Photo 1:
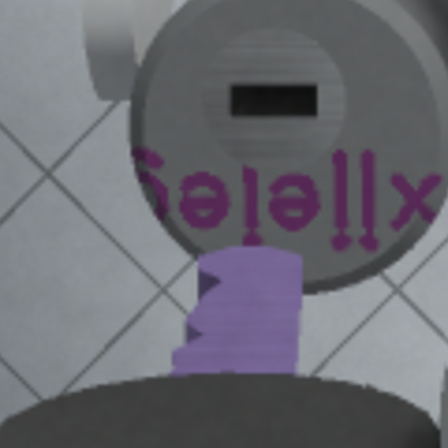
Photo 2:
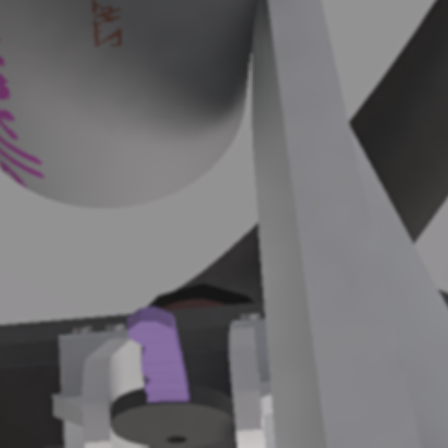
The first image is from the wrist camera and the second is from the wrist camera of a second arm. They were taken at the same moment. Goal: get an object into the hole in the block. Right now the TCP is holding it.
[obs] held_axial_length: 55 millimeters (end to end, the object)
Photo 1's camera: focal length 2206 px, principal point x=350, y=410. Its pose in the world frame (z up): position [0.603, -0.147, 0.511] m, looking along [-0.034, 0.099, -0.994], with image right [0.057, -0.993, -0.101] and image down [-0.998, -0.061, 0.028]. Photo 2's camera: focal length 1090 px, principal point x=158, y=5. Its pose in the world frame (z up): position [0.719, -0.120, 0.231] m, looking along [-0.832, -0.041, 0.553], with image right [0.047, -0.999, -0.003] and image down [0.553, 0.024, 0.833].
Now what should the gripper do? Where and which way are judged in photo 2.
Tilt the object's tail end 5.7° left, pivoting on its tip. Move the object 5.5 mm left and 1.4 mm to the near side. Then slide it straight in.
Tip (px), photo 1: x=249, y=262
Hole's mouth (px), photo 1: x=273, y=100
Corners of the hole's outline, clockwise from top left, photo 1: x=229, y=84, x=317, y=84, x=318, y=117, x=230, y=117
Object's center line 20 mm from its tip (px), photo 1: x=236, y=341
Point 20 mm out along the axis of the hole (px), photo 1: x=242, y=141
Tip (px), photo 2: x=147, y=314
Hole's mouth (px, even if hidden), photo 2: x=95, y=120
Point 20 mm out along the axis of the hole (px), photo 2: x=102, y=210
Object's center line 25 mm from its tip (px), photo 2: x=163, y=378
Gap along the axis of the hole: 54.4 mm
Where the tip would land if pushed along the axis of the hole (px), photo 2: x=143, y=106
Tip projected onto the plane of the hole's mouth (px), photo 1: x=332, y=120
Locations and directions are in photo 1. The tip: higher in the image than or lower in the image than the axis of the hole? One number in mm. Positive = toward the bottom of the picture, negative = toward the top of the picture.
1.7
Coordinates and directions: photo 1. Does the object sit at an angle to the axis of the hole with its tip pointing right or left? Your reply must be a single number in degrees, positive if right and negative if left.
-5.7
